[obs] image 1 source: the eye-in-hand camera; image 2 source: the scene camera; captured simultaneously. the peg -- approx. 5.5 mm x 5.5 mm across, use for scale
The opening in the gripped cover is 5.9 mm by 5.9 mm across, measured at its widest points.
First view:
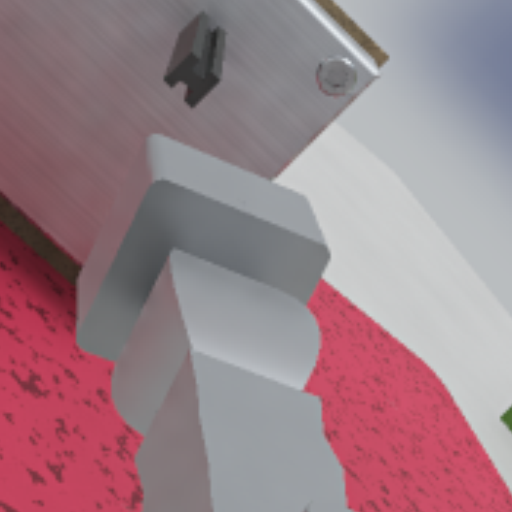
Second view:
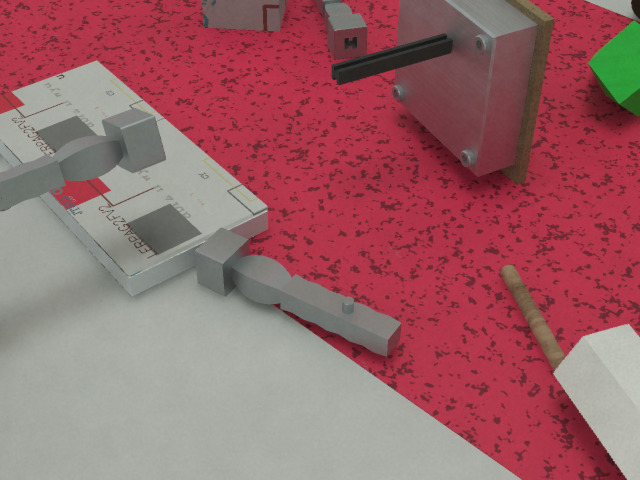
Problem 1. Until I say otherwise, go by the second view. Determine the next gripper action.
Swing the gripped cover's tail end 5° toward the top of the picture and 7° away from the viewer, pivoting on its leading end. Turn it 19° clockwise, as seen from its tail end. Move the gripped cover 1.9 mm toward the top of the picture and 3.1 mm away from the viewer. Then slide it straight on.
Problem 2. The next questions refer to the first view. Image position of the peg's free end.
[192, 80]
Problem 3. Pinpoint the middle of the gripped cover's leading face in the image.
[194, 241]
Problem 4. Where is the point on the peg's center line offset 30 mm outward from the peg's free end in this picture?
[181, 124]
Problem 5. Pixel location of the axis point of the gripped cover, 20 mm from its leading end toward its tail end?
[212, 341]
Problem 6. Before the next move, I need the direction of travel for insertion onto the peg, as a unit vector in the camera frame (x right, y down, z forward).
[-0.06, -0.23, 0.97]
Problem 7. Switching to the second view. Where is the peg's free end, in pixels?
[335, 75]
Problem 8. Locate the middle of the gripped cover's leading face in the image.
[150, 133]
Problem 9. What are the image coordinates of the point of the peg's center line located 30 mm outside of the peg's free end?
[257, 97]
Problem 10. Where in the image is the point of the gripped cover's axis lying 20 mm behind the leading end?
[94, 155]
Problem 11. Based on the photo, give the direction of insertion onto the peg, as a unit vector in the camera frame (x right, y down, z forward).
[0.88, -0.31, 0.35]
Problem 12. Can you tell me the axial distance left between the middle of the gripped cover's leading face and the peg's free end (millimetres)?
69.9
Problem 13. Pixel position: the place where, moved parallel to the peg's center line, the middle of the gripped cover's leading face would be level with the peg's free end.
[340, 79]
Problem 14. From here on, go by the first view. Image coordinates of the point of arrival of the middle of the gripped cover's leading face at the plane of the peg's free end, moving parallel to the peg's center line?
[213, 97]
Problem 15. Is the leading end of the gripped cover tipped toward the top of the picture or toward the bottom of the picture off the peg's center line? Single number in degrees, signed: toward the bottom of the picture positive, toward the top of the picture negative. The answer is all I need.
-6
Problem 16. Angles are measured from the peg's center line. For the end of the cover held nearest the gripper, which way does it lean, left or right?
right
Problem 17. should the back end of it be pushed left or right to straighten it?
left
